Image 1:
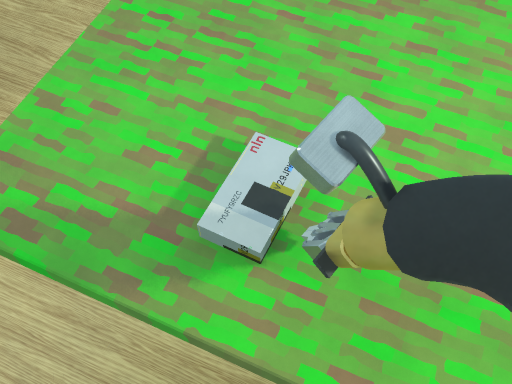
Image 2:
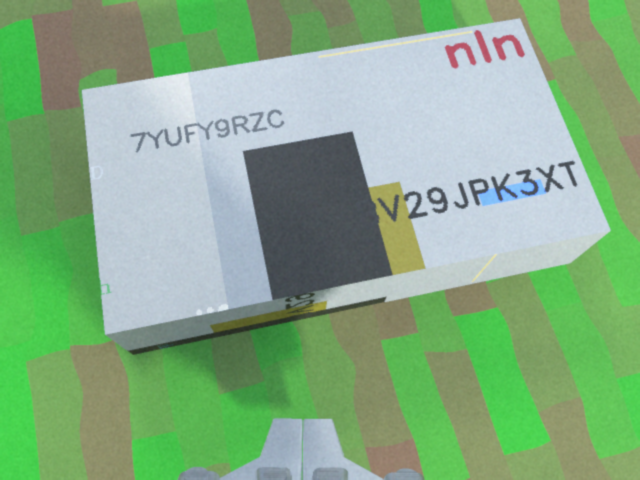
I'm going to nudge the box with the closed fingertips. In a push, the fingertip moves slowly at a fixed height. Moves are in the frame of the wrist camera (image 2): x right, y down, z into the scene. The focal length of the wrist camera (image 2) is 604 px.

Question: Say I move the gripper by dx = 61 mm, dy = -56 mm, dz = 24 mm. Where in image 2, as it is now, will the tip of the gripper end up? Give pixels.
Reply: [524, 219]

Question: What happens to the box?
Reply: It slides, and turns counterclockwise by about 15° (seen from above).
